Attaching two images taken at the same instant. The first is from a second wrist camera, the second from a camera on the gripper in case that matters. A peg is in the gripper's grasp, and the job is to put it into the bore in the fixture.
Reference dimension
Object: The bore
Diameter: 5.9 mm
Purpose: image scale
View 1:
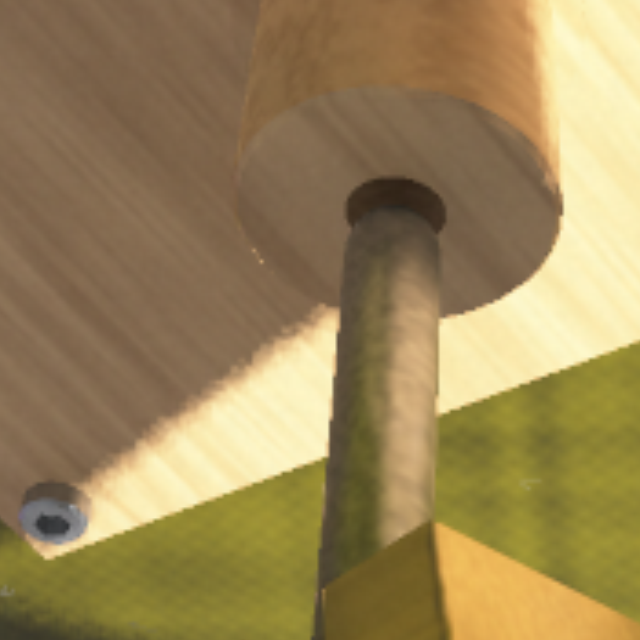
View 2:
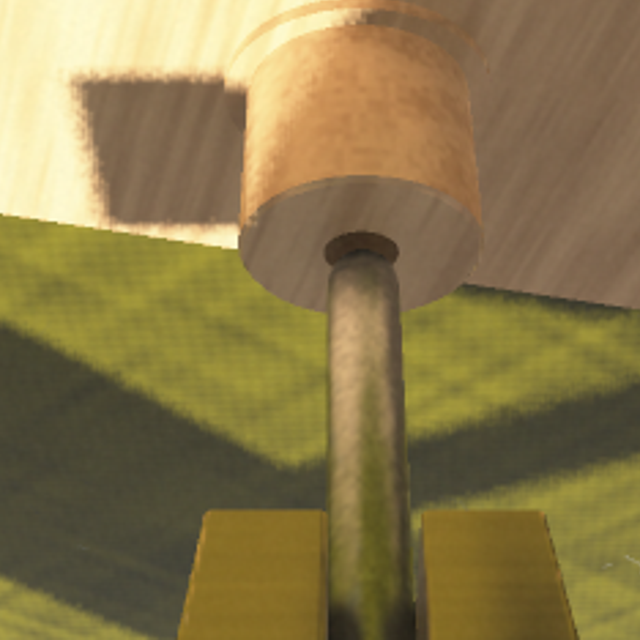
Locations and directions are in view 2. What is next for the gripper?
It's lined up and straight, so push it straight in.
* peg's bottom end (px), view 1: [394, 216]
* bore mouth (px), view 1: [395, 213]
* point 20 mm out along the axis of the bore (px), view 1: [375, 585]
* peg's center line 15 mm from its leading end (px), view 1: [380, 482]
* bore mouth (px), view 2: [361, 253]
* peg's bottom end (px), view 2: [362, 254]
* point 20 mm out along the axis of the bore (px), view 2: [366, 555]
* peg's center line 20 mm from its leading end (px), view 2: [370, 557]
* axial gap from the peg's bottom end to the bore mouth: 0.2 mm
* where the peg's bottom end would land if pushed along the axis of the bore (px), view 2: [362, 252]
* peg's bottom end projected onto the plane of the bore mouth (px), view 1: [395, 214]
